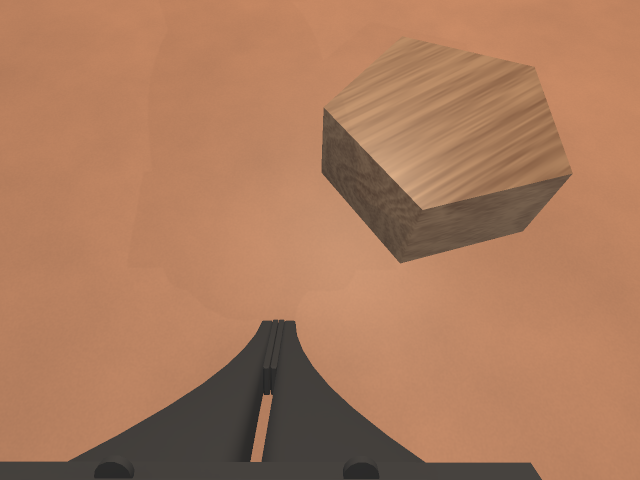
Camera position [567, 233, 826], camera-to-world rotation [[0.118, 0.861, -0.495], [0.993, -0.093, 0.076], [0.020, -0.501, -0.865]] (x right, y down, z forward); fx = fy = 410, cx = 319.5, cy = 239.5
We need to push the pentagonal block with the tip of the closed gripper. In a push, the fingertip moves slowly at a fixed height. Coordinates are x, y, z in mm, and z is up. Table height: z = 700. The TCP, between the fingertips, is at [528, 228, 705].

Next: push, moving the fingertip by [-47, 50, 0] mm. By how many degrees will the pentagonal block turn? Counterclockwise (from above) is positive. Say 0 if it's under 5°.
0
